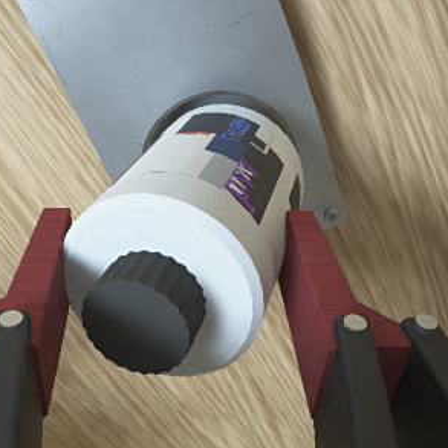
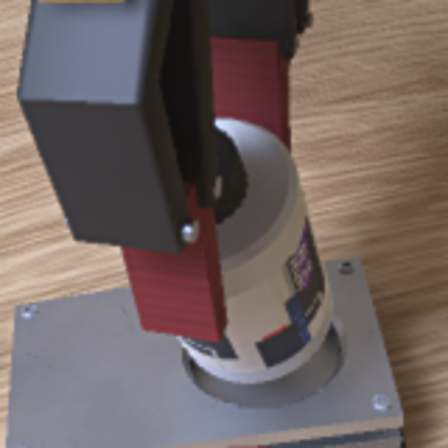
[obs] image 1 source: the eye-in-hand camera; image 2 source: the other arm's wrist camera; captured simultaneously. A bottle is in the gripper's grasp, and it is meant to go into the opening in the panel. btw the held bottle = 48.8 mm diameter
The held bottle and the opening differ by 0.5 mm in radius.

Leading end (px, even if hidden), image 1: (228, 176)
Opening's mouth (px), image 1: (220, 166)
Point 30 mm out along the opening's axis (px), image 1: (229, 210)
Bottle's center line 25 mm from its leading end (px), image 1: (208, 209)
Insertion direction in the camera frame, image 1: [0.08, -0.57, 0.82]
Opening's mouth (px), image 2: (264, 344)
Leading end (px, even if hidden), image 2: (256, 314)
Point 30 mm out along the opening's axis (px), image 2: (258, 276)
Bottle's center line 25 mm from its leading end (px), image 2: (239, 276)
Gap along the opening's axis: 11.7 mm
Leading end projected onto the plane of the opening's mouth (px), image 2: (259, 339)
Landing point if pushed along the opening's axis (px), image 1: (225, 160)
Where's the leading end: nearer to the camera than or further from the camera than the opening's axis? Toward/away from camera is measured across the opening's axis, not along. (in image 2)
Further
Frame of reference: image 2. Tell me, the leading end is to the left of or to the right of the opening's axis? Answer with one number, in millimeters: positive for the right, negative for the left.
-1.5
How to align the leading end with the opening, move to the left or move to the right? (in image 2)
Right
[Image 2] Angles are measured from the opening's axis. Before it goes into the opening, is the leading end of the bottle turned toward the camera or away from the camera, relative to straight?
away
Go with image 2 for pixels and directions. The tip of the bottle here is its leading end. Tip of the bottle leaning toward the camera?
No
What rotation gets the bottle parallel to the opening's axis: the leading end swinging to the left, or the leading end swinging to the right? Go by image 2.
Left
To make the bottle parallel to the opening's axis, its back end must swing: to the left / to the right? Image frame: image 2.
Right
